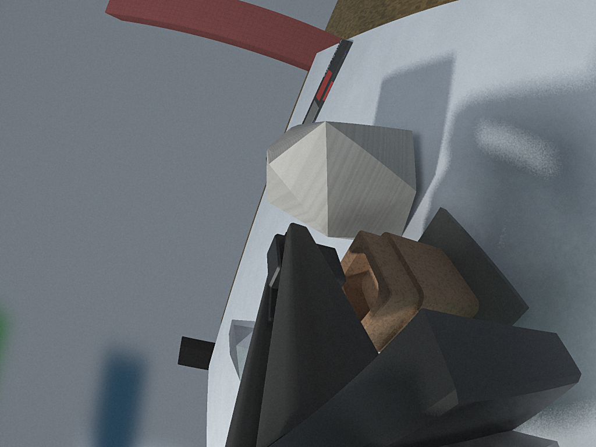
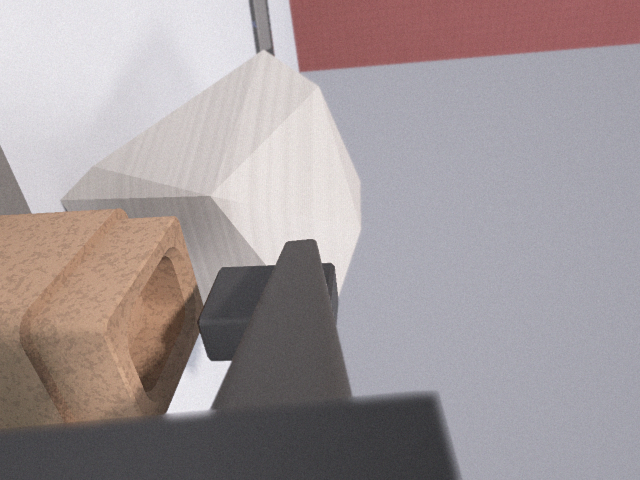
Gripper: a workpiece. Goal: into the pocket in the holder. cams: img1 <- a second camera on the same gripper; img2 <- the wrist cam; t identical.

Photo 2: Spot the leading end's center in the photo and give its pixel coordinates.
[213, 312]

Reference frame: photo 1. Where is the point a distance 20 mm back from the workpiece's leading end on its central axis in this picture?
[278, 260]

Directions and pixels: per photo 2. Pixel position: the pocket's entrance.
[166, 320]

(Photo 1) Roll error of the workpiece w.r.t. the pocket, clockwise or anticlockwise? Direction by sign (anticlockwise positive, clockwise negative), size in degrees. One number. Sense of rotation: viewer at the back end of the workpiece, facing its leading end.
0

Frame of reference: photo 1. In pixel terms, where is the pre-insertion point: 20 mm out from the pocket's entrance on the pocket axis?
[300, 274]

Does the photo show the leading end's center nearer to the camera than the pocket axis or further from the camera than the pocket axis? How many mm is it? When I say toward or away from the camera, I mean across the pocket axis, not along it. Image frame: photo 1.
Further, 1.7 mm

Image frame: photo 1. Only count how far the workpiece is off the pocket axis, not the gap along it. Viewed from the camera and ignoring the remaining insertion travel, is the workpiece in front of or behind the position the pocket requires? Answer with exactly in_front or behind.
behind

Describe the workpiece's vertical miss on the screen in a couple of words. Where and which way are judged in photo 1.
Too far up

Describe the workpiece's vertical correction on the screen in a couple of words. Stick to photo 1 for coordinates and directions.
Move it down

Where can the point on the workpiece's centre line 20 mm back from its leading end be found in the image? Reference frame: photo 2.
[323, 308]

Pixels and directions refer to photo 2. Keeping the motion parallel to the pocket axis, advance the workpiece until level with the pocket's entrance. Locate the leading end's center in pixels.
[173, 313]

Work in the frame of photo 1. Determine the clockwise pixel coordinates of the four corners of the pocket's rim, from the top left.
[357, 246], [378, 293], [352, 326], [337, 278]

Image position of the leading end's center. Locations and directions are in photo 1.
[335, 273]

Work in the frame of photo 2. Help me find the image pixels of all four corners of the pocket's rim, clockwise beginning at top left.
[175, 246], [196, 313], [156, 403], [126, 329]

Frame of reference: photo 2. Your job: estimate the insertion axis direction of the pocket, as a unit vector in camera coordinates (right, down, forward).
[-0.99, 0.05, 0.11]

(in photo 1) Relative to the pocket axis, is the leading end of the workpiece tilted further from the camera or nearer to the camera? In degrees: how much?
0°

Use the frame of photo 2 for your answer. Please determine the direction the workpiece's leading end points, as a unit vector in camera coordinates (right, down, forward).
[-0.99, 0.05, 0.11]

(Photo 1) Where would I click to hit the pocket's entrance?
[355, 285]

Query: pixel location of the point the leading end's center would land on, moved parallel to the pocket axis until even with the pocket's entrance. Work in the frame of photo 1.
[354, 277]

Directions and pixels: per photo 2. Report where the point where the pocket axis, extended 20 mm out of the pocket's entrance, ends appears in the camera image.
[277, 316]
